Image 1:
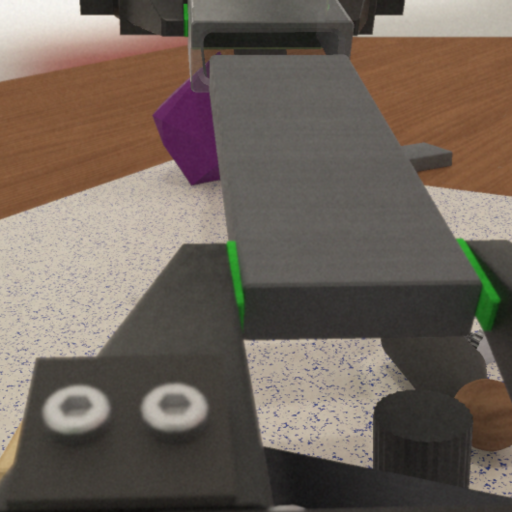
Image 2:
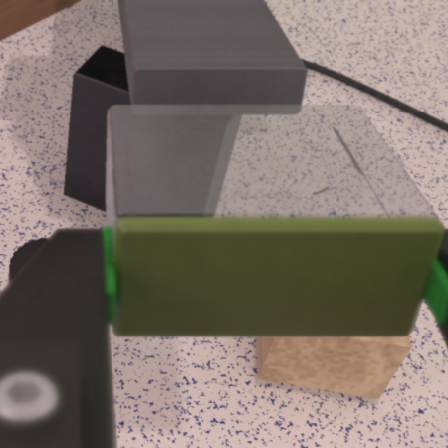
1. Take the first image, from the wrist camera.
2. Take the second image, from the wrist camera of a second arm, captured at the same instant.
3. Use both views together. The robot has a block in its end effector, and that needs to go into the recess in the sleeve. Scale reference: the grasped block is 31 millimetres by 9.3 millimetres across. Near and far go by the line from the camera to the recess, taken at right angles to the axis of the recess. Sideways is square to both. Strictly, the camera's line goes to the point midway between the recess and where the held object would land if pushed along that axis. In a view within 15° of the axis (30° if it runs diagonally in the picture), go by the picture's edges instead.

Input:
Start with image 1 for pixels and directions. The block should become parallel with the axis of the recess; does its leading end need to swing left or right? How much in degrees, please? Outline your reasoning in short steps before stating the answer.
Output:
Leading end at (278, 74)
50 mm back along its center line: (313, 176)
If it were straight, that would be at (313, 177)
The difference has a component of 0.4 px right
At about 5.91 px/mm, that's 0.4 / 5.91 = 0.1 mm
Its tail end leans asin(0.1 / 50) = 0° that way
Final answer: 0°
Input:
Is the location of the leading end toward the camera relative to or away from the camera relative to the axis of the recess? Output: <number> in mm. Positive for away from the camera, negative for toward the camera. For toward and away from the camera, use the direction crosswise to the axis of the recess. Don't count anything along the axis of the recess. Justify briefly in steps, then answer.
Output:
Image 1: leading end at (278, 74), recess at (271, 57)
Image 2: leading end at (218, 92), recess at (229, 155)
Let g be the gap along the axis, d the offset away from image 1's camera, and s the offset to the right in image 1
s ≈ 0.3 mm
In image 1 it looks 4.0 mm out along the axis: 0.34 g + 0.94 d = 4.0
In image 2 it looks 11.5 mm out along the axis: 0.48 g - 0.63 d + 0.6 s = 11.5
Solving: g = 19.8 mm, d = -2.9 mm
Final answer: -2.9
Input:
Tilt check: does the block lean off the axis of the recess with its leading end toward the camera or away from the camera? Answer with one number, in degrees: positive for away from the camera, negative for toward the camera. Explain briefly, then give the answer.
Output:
If it were straight, the block would be seen about 21° from end-on
It's seen about 21° from end-on
Its tail end leans 21 - 21 = 0°
Final answer: 0
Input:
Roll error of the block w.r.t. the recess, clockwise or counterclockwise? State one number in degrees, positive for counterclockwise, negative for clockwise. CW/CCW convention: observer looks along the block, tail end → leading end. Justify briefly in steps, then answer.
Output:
Across its leading end, its midline runs from (209, 74) to (346, 74)
Matched to the recess, that would run from (209, 74) to (346, 74)
So it's rolled about 0°
Final answer: 0
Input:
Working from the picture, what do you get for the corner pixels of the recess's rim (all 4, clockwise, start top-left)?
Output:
(203, 33), (340, 33), (335, 80), (203, 81)
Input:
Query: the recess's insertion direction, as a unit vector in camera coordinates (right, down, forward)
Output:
[-0.04, -0.55, 0.83]
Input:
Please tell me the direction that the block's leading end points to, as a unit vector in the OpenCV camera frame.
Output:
[-0.04, -0.55, 0.83]
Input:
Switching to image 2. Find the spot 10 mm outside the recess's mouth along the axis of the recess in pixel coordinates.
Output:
(220, 129)
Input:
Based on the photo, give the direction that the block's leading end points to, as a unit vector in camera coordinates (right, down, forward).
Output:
[0.00, 0.58, -0.82]
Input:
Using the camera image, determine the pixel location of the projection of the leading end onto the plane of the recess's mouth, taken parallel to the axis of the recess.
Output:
(236, 140)
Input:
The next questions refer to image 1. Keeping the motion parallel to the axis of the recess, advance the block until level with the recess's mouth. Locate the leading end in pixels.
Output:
(268, 46)
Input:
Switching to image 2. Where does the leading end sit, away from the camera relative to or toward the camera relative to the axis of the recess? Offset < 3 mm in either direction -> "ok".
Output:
ok
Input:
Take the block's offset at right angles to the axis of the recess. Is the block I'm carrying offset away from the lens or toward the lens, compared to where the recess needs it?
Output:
It's offset toward the lens.
